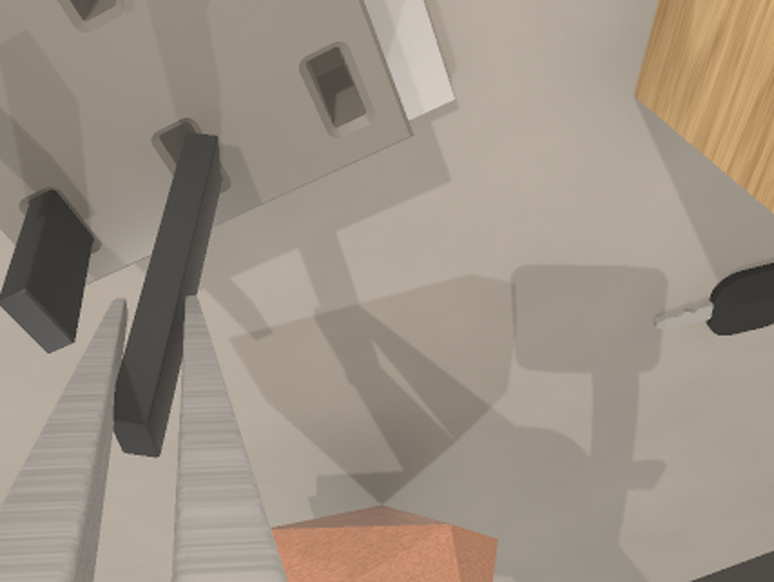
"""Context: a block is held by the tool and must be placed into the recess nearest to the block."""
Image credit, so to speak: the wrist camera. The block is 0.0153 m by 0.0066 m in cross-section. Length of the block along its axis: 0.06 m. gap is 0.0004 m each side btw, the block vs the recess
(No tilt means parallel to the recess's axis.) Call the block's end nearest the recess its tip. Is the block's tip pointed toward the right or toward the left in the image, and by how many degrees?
Toward the right, 12°
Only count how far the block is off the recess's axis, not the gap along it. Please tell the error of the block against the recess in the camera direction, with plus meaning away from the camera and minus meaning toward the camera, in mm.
-2.7 mm
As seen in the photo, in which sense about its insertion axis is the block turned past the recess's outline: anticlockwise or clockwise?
clockwise
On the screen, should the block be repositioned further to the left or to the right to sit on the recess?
It should be repositioned further to the left.
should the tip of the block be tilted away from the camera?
yes
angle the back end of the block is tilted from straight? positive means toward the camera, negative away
-18°
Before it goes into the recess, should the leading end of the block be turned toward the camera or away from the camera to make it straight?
away
